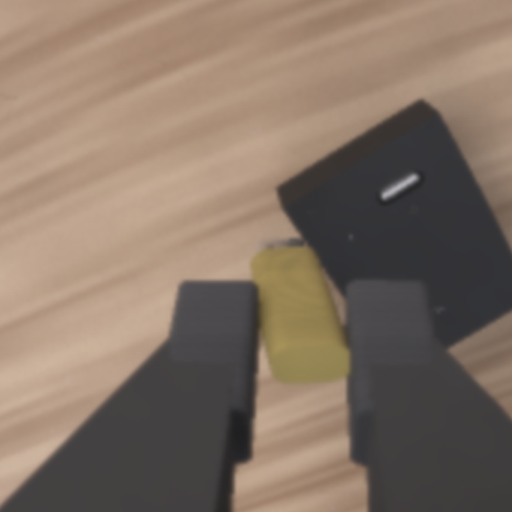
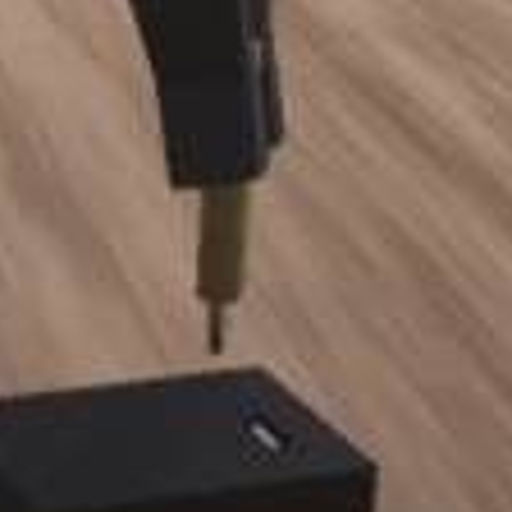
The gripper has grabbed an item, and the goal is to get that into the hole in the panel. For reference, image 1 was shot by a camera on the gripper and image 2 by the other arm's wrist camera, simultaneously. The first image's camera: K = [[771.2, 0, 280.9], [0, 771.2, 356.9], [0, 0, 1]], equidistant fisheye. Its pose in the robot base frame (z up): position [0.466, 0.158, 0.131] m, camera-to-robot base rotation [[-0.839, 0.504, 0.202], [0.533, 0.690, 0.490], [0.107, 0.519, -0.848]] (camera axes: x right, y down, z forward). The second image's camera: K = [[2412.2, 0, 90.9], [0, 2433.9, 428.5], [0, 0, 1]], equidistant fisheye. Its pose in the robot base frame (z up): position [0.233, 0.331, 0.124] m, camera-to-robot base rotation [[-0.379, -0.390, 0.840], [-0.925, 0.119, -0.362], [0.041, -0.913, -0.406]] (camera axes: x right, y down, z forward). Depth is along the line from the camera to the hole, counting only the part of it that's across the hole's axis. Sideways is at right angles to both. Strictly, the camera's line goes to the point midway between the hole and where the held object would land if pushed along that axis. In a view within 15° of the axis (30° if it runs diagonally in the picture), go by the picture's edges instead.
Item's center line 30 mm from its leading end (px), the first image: (303,334)
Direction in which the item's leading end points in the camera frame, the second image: [-0.04, 0.91, 0.41]
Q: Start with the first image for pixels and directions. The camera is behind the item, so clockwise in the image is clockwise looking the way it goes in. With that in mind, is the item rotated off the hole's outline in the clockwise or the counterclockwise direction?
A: It's rotated off in the clockwise direction.
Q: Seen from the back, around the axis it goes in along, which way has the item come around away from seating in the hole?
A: Clockwise
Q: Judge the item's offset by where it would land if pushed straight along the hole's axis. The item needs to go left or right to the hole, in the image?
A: Right
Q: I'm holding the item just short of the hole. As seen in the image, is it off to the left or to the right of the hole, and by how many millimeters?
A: To the left, 22.4 mm
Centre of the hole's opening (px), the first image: (400,188)
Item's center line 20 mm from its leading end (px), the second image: (226,189)
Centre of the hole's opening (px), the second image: (268,432)
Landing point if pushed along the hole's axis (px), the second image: (216,358)
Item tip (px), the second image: (217,343)
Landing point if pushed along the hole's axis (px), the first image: (278,240)
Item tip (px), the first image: (279,245)
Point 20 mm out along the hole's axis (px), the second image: (281,269)
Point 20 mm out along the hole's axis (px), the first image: (434,233)
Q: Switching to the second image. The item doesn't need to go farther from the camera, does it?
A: No, it doesn't.
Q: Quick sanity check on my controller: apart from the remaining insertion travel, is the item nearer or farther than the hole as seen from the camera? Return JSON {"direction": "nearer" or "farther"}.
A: {"direction": "farther"}
